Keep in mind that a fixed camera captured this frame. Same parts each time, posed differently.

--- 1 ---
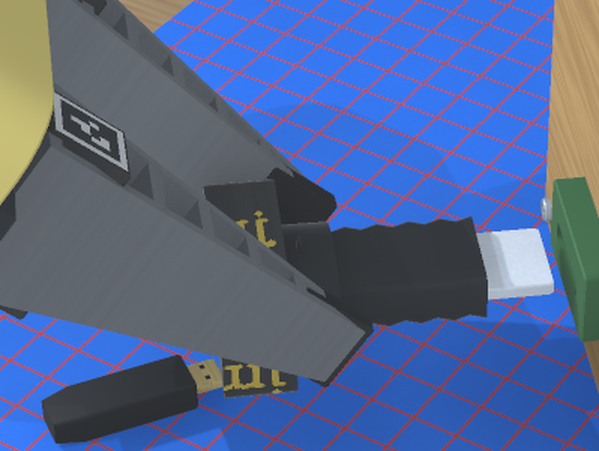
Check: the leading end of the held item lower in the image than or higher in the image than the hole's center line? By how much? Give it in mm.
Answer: Higher, 0.2 mm
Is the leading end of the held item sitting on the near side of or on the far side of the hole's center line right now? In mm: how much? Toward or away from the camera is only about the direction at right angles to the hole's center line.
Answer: Far side, 0.2 mm
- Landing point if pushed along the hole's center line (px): [566, 258]
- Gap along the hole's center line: 4.3 mm

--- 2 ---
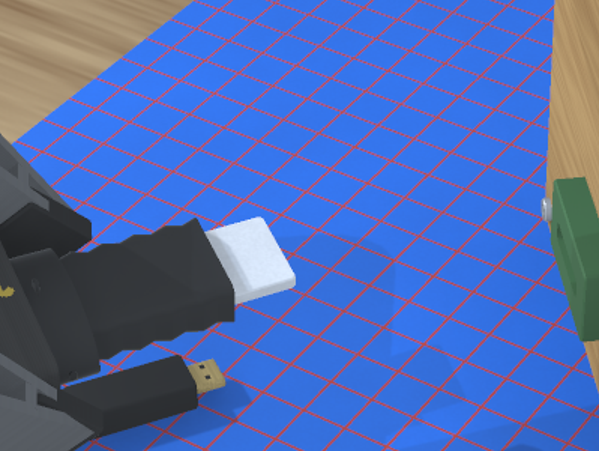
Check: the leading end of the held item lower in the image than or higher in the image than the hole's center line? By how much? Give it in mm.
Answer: Higher, 7.1 mm
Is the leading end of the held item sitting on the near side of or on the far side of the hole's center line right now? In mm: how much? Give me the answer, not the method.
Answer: Near side, 0.5 mm
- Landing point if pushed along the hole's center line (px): [563, 225]
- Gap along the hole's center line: 59.5 mm

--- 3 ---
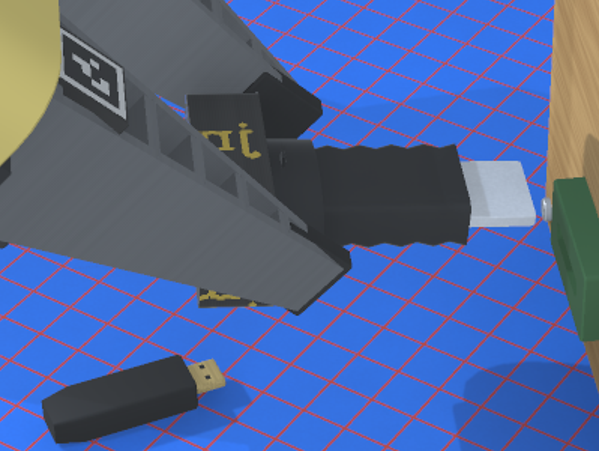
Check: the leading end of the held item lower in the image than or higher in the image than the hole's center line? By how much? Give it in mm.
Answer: Higher, 14.5 mm
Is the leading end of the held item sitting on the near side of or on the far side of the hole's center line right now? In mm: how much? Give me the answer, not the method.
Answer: Near side, 2.7 mm
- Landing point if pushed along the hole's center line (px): [562, 189]
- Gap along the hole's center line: 7.4 mm

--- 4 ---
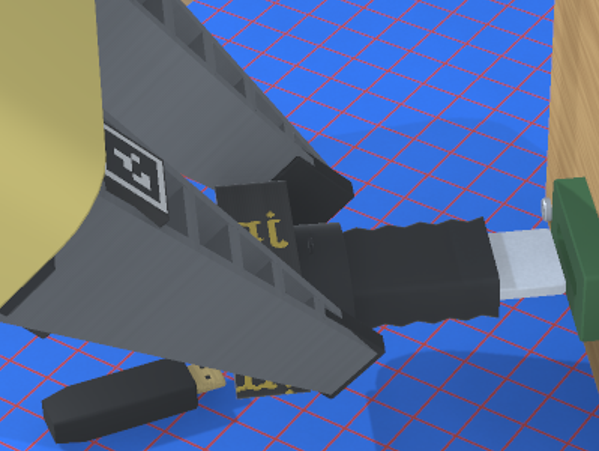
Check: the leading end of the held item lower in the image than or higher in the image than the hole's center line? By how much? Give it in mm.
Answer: 0.0 mm
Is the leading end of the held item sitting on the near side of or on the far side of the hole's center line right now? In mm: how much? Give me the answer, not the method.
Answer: 0.0 mm
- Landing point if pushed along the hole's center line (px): [566, 259]
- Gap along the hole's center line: 1.9 mm

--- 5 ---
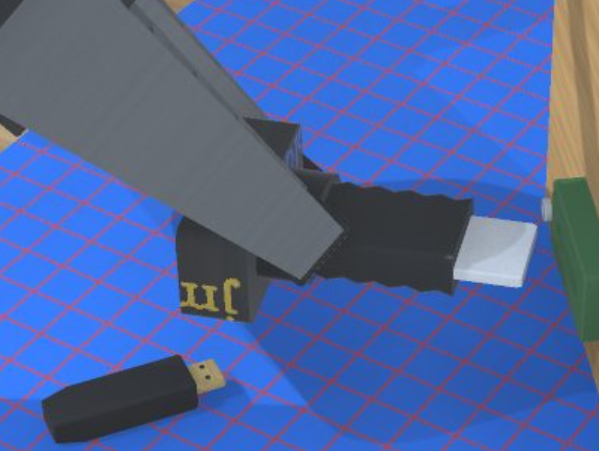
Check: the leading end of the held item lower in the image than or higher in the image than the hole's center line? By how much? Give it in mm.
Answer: Higher, 1.5 mm
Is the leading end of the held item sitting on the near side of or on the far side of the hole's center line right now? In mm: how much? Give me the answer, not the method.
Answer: Near side, 1.2 mm
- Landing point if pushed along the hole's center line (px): [566, 252]
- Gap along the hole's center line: 7.9 mm

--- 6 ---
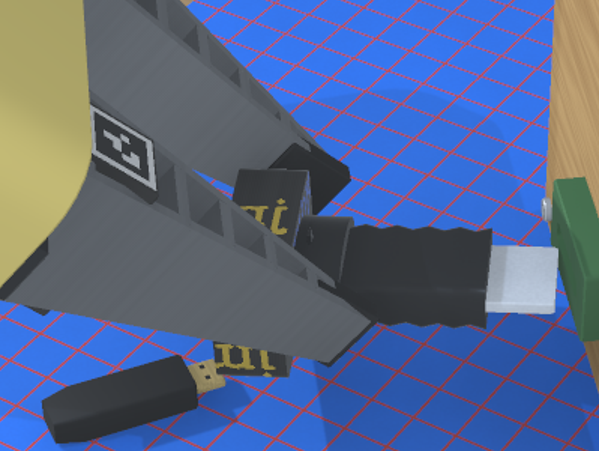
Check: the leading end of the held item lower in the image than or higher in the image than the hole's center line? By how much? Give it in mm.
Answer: Lower, 4.1 mm
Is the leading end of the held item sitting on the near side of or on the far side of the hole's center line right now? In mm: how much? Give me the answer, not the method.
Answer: Far side, 1.1 mm
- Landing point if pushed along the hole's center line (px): [567, 279]
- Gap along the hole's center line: 2.3 mm

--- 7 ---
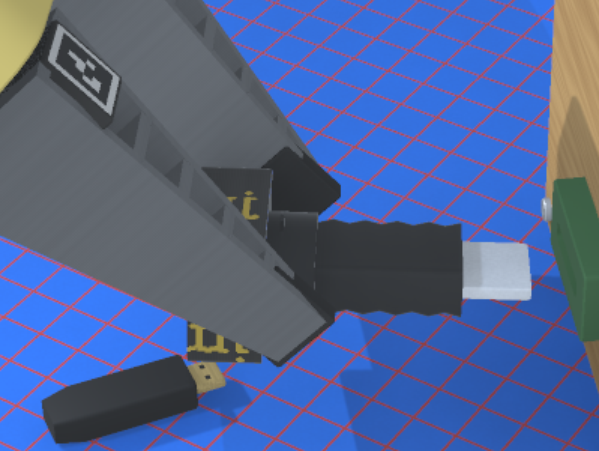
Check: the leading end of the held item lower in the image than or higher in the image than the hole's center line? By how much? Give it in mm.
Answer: Lower, 1.7 mm
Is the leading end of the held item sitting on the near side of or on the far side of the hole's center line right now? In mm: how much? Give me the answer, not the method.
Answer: Near side, 1.0 mm
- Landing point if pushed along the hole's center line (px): [568, 268]
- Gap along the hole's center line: 8.2 mm

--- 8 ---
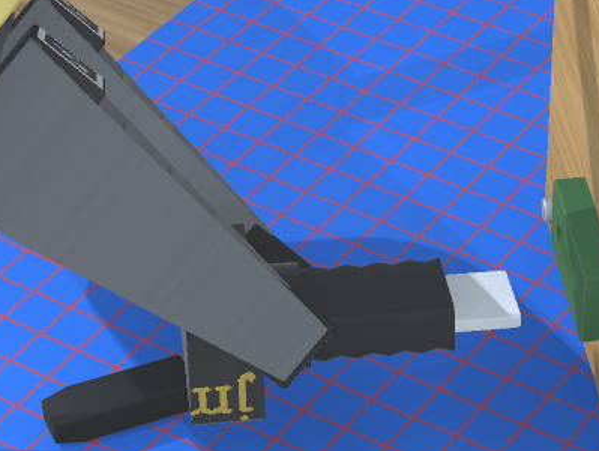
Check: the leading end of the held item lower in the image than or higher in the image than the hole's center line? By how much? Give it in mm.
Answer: Lower, 7.0 mm
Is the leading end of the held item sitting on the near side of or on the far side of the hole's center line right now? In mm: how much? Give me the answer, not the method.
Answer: Far side, 4.6 mm
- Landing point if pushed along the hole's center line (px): [565, 293]
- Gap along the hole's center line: 11.3 mm
